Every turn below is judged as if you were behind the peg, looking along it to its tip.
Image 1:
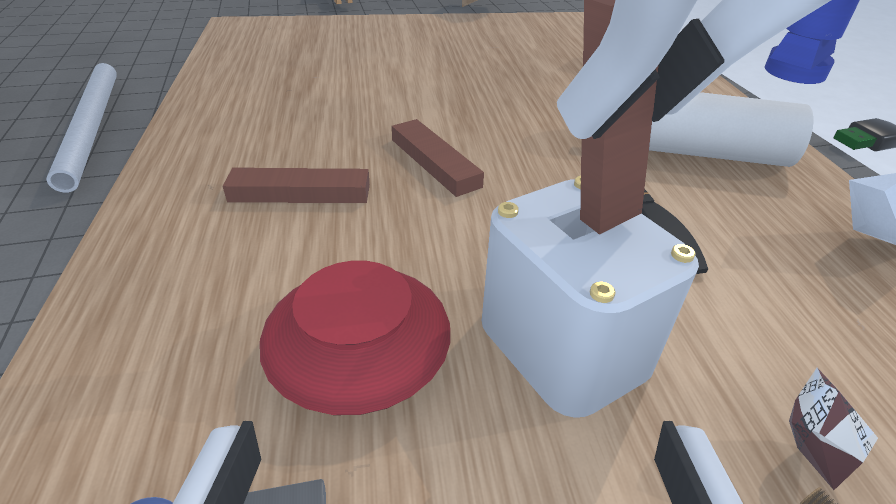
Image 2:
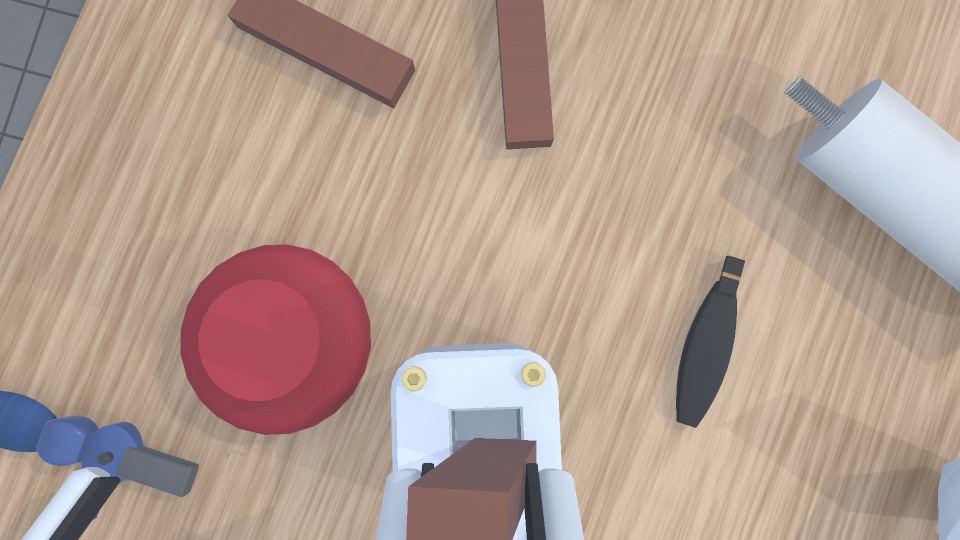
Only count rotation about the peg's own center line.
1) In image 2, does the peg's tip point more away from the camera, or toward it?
Away
